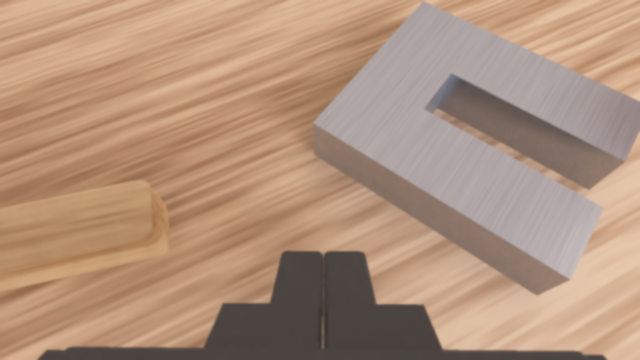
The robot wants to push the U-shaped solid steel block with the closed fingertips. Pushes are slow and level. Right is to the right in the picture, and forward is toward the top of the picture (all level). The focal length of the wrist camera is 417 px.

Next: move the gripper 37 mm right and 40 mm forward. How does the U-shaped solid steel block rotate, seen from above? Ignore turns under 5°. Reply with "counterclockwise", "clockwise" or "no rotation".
no rotation

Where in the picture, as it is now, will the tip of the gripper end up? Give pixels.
(422, 164)
